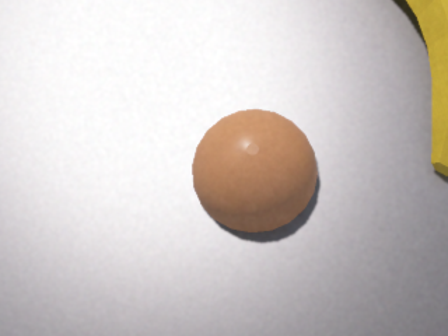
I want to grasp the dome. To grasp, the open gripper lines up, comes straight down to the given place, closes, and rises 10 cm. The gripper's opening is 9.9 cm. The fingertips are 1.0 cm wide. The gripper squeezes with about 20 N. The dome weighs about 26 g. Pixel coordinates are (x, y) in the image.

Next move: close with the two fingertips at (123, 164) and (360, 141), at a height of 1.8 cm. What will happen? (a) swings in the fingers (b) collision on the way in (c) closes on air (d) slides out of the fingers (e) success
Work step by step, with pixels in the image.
Way in: clear.
The fingers overlap it by 1.0 cm from their tips.
They meet a corner or a slope.
That's too steep for friction to hold.
Answer: d
